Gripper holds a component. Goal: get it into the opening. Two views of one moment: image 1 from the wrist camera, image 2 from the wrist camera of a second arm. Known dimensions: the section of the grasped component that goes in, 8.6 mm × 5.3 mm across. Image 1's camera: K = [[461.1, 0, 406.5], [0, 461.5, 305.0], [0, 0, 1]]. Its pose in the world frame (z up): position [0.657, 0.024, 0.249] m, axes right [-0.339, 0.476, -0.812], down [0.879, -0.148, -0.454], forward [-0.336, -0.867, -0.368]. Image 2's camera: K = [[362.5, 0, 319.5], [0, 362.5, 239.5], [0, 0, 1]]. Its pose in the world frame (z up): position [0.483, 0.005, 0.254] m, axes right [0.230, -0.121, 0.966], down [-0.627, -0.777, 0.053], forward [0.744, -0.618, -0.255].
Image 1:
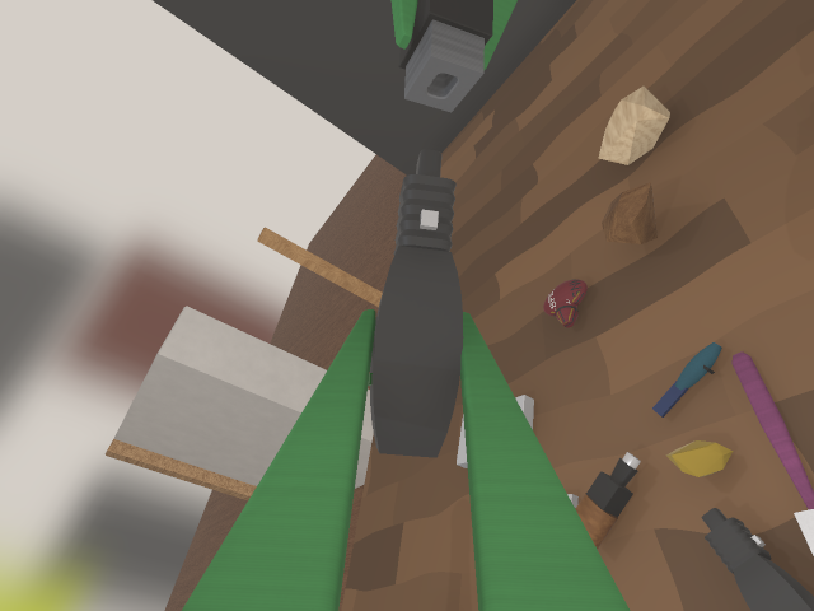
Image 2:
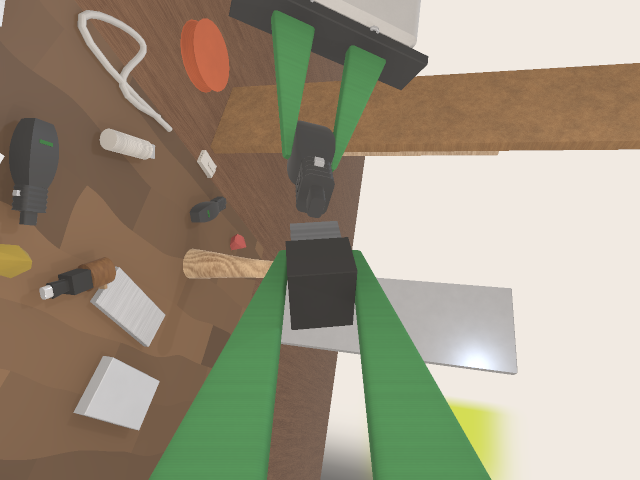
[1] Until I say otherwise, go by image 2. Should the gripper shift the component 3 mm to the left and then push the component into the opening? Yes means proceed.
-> No. Tilt the component's tail end 2° to the left, pivoting on its tip. Turn it 15° clockwise, as seen from its tail end. Then make that move, and push it straight in.

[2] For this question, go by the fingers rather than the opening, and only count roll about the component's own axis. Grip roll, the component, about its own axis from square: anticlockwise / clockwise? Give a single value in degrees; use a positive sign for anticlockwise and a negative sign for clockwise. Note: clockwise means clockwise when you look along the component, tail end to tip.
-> -8
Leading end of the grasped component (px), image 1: (429, 158)
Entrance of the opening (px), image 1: (442, 86)
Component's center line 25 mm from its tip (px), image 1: (421, 256)
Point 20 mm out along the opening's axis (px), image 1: (439, 159)
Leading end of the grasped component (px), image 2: (316, 208)
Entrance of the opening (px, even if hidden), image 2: (313, 245)
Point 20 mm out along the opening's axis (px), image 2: (308, 210)
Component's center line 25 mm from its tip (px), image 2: (312, 175)
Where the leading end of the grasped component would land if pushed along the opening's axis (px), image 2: (322, 244)
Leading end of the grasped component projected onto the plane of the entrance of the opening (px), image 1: (432, 83)

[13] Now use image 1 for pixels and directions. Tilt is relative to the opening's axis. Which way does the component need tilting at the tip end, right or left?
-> Left

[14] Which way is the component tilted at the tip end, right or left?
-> Right
